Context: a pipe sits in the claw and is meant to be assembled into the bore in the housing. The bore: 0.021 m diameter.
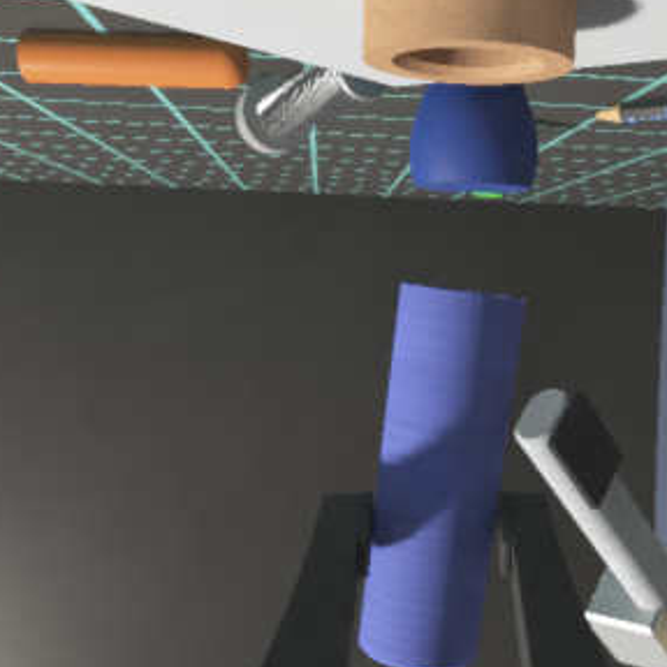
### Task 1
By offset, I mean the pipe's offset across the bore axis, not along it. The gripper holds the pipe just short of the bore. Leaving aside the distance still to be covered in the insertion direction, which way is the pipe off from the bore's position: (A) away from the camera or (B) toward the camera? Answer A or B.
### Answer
B
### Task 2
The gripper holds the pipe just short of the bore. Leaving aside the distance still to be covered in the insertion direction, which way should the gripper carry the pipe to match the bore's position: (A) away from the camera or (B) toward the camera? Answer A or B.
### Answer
A
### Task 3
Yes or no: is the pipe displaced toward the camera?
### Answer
Yes
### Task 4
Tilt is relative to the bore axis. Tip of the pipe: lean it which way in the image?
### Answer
Left
